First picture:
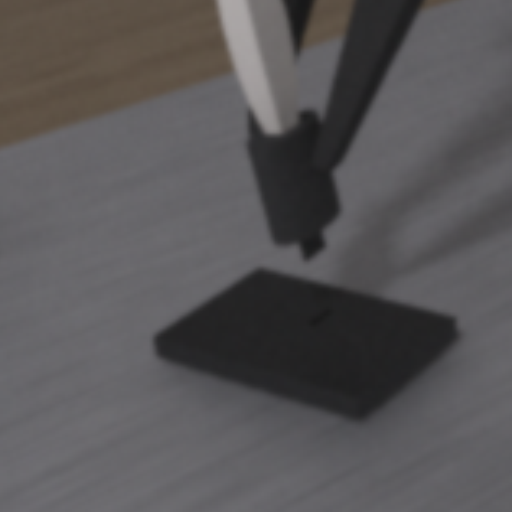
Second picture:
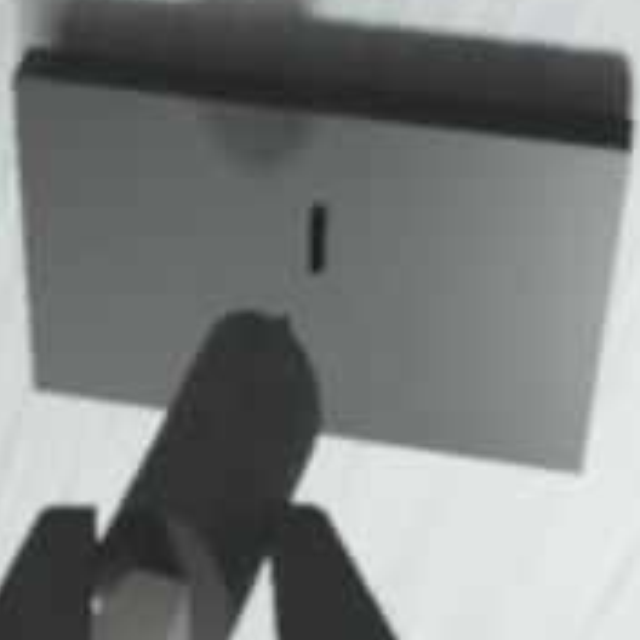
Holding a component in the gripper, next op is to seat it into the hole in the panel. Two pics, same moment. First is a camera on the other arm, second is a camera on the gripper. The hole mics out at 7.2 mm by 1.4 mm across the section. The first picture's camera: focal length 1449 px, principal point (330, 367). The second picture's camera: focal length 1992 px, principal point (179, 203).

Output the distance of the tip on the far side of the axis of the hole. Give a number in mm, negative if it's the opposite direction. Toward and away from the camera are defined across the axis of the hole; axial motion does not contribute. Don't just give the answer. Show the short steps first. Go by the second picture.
The second picture: tip at (284, 345), hole at (317, 239)
The first picture: tip at (315, 254), hole at (321, 317)
Let g be the gap along the axis, d the offset away from the second picture's camera, and s the offset to the right in the second picture
s ≈ -0.1 mm
In the second picture it looks 8.4 mm out along the axis: 0.62 g + 0.78 d = 8.4
In the first picture it looks 12.1 mm out along the axis: 0.88 g - 0.3 d - 0.36 s = 12.1
Solving: g = 13.7 mm, d = -0.1 mm
Answer: -0.1
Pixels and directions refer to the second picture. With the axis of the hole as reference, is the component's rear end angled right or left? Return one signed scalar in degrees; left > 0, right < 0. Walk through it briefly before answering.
Tip at (284, 345)
20 mm back along its center line: (192, 538)
If it were straight, that would be at (229, 534)
The difference has a component of 34.7 px left
At about 14.75 px/mm, that's 34.7 / 14.75 = 2.4 mm
Its rear end leans asin(2.4 / 20) = 7° that way, so its tip points right
Answer: +7
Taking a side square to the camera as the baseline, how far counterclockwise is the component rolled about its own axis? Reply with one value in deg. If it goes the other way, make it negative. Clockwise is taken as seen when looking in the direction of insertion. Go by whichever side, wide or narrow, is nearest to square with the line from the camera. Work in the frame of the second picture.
+18
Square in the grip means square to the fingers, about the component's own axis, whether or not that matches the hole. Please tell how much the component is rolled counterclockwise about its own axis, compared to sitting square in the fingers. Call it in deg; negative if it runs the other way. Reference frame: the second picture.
+1
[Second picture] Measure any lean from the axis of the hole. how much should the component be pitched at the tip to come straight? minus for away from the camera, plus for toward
-5°
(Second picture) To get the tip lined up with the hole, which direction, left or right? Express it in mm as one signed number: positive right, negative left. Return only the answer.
+0.1
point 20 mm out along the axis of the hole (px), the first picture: (312, 224)
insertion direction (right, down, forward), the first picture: [0.08, 0.86, 0.50]
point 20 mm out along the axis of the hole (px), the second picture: (269, 402)
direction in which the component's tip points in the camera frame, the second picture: [0.35, -0.61, 0.71]
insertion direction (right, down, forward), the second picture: [0.23, -0.58, 0.78]
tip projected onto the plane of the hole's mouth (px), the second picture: (316, 237)
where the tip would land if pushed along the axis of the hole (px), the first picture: (321, 316)
